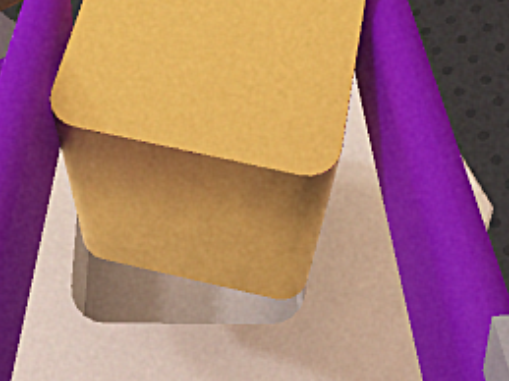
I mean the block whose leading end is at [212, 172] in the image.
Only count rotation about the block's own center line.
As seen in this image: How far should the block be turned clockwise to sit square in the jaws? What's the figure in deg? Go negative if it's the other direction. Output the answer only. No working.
-13
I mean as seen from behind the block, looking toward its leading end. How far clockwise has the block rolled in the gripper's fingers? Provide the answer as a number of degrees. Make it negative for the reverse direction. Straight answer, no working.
13
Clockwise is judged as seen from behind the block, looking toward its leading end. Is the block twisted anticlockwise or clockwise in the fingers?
clockwise
